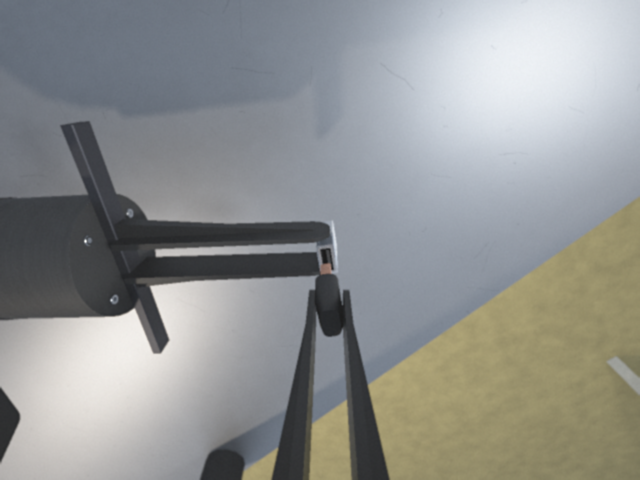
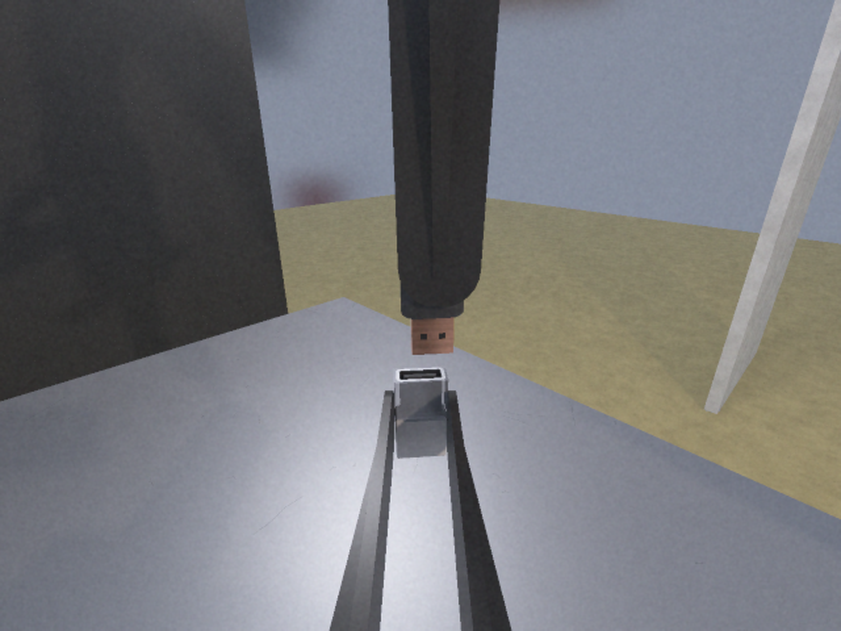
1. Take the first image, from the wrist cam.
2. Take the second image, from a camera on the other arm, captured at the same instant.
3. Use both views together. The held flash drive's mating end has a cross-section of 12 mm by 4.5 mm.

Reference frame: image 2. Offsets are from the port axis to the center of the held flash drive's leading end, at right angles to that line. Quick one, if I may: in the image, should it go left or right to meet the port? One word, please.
left
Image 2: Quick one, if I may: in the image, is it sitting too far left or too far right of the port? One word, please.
right
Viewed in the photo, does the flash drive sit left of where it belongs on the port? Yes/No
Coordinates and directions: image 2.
No
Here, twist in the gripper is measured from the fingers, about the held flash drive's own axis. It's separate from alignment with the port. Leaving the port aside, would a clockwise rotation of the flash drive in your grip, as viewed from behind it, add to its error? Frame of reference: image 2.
No
